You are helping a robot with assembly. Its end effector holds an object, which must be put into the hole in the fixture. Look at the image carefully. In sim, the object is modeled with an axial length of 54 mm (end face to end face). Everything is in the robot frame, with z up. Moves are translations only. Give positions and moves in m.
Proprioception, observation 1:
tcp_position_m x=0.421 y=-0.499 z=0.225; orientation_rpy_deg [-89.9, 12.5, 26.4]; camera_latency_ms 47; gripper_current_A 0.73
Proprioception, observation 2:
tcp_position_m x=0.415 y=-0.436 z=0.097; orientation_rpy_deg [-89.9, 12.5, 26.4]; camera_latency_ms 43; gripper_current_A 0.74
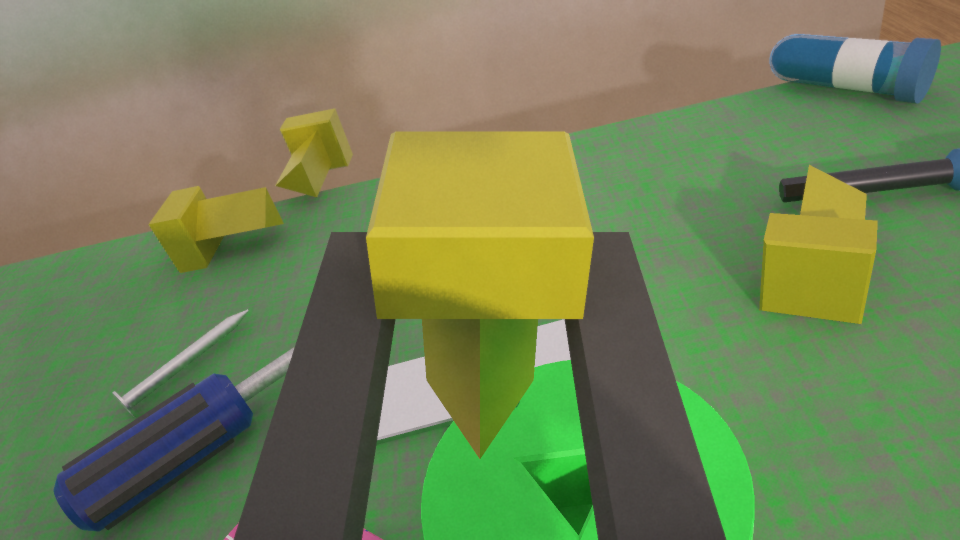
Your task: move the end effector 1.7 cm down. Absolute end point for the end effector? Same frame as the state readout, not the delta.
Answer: x=0.415 y=-0.436 z=0.080
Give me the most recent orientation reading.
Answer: [-89.9, 12.5, 26.4]
